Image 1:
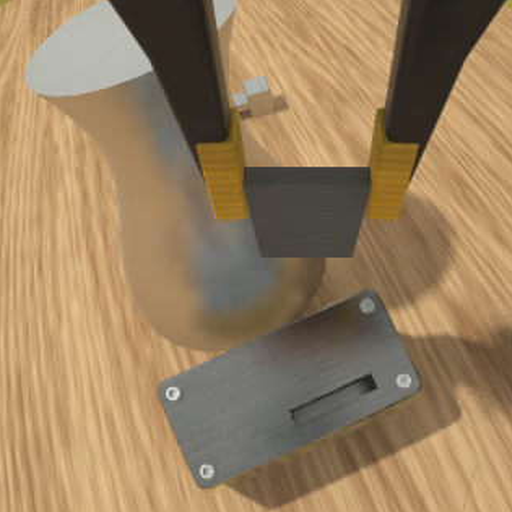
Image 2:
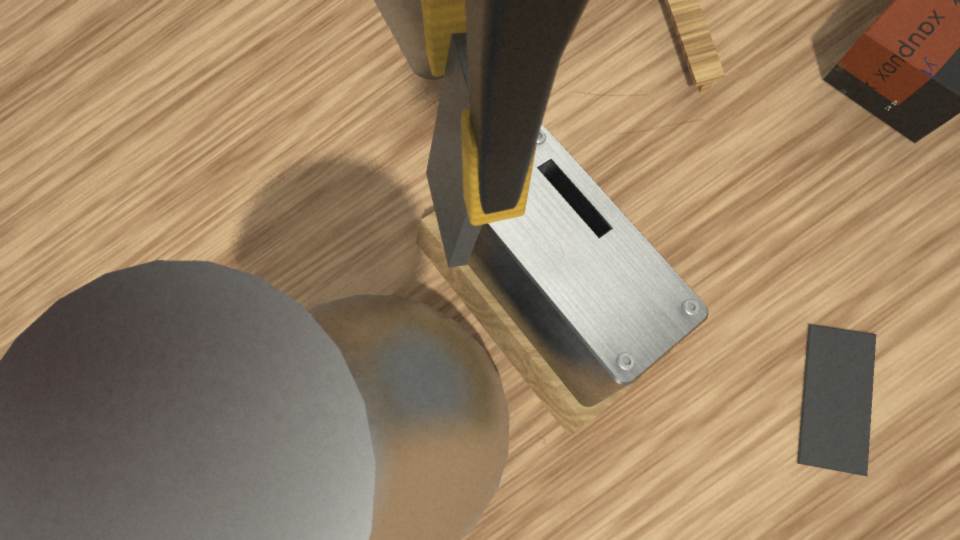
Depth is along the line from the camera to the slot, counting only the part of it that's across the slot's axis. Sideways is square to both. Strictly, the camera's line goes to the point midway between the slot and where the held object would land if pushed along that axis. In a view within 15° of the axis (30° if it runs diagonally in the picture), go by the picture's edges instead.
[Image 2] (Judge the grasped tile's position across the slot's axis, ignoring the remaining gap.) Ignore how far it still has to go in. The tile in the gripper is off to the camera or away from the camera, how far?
To the camera, 33 mm.
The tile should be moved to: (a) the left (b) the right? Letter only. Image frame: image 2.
b
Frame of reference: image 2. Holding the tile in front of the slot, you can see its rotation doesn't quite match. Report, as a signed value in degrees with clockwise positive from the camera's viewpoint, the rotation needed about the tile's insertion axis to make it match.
-25 degrees
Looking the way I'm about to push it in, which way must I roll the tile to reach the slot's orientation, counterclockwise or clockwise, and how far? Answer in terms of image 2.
Counterclockwise, 25°.
